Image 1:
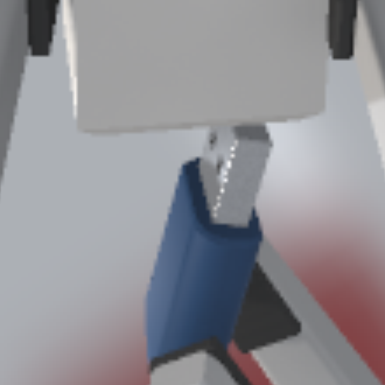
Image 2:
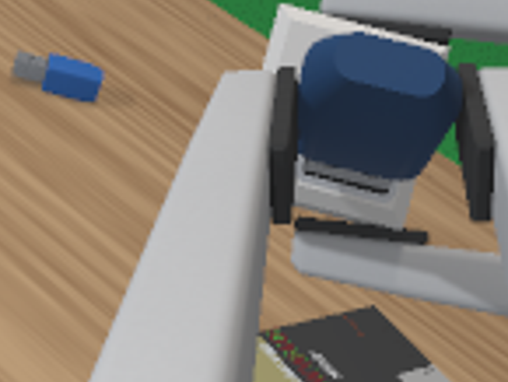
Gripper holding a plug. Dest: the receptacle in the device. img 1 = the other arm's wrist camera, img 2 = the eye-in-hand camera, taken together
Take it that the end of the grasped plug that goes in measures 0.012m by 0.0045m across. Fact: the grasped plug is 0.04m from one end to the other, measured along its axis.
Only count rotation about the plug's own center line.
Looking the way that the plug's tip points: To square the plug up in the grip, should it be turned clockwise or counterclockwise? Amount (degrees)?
Counterclockwise, 12.8 degrees
